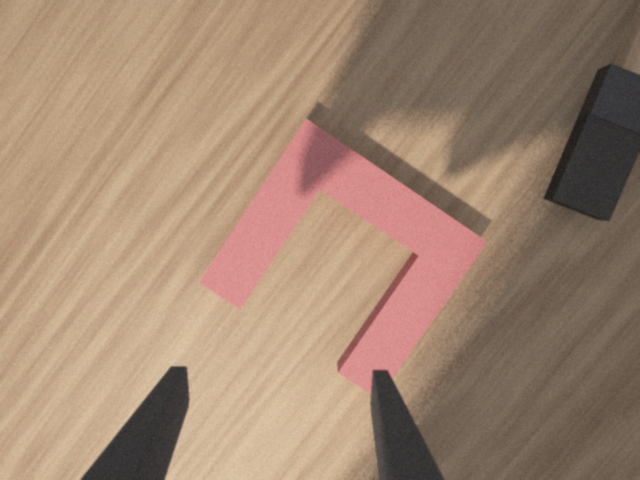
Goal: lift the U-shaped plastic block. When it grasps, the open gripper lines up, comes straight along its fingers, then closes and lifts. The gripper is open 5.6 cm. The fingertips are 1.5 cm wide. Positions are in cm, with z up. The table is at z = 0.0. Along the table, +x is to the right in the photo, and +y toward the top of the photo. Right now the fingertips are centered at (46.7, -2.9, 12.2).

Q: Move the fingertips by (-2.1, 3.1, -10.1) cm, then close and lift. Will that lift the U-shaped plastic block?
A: No

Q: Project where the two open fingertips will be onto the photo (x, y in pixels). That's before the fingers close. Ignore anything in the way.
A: (193, 247) and (308, 249)
